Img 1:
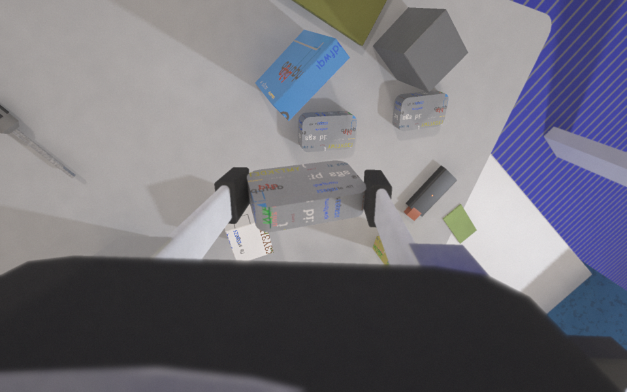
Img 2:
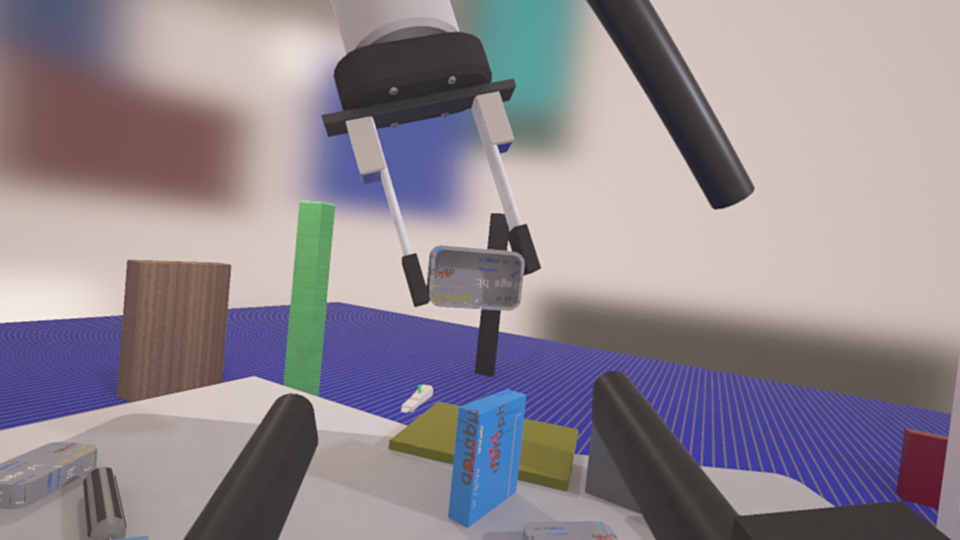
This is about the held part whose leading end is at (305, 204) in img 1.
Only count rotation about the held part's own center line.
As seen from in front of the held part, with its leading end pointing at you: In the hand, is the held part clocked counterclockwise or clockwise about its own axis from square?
Clockwise

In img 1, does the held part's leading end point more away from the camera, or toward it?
Away

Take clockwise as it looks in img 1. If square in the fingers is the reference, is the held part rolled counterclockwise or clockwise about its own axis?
Counterclockwise

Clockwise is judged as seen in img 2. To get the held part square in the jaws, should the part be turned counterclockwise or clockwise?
Counterclockwise

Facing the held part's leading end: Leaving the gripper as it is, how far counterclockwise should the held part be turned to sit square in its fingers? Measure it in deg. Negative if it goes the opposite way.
19.6

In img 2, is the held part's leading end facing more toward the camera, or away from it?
Toward
